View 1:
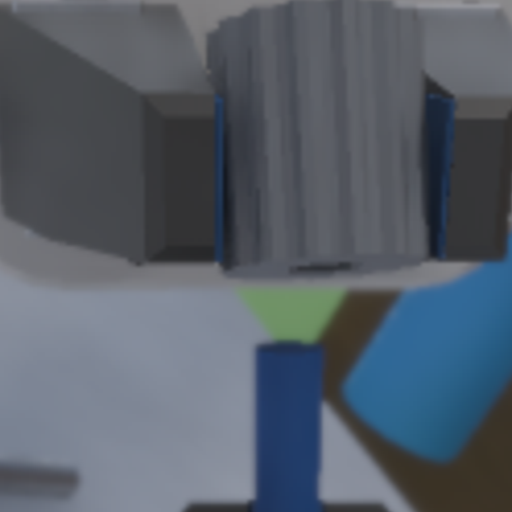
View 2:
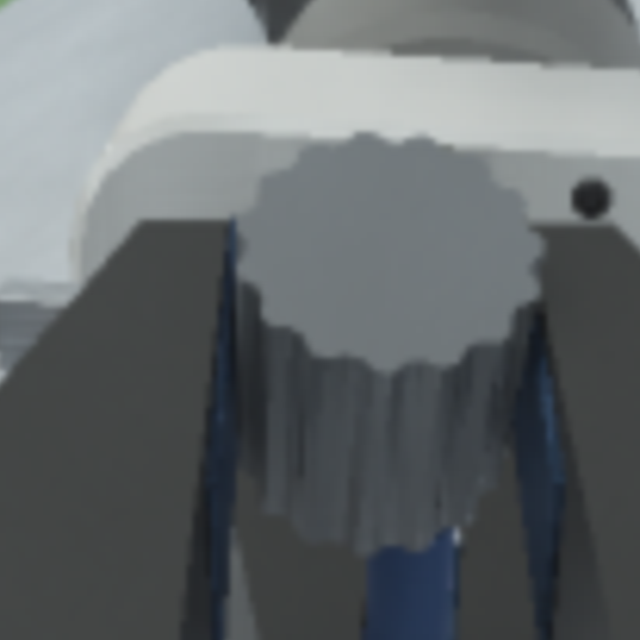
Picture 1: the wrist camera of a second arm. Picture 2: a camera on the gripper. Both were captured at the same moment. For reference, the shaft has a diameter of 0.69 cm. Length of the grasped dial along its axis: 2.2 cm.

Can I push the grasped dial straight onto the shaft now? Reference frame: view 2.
Not yet. Swing the grasped dial's back end 3° left and 14° farther from the camera, pivoting on its leading end. Move the grasped dial 3.5 mm right. Then guide it straight on.

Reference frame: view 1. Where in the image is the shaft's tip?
(288, 347)

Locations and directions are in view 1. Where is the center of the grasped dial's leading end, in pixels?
(325, 268)

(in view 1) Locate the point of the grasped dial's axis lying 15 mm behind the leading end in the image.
(317, 109)

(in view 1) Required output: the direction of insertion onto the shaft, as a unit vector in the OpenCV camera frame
[0.00, 0.93, 0.37]

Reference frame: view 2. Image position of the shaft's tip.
(412, 510)

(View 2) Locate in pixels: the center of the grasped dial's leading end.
(369, 436)

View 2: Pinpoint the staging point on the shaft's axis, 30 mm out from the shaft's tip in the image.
(428, 185)

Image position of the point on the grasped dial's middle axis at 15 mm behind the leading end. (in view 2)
(382, 312)

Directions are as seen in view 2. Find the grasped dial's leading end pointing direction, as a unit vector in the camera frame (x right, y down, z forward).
[-0.06, 0.63, 0.77]

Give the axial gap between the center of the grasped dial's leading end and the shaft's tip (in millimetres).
7.7

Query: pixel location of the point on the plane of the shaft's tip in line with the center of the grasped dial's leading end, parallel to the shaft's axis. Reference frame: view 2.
(367, 512)

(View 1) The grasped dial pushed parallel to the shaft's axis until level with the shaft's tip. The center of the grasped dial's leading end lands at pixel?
(323, 346)

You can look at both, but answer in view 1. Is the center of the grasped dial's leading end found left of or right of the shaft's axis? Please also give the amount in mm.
3.5 mm right

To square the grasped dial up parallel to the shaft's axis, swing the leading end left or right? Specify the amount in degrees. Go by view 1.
4° left

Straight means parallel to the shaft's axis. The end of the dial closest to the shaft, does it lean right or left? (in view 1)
It leans right.
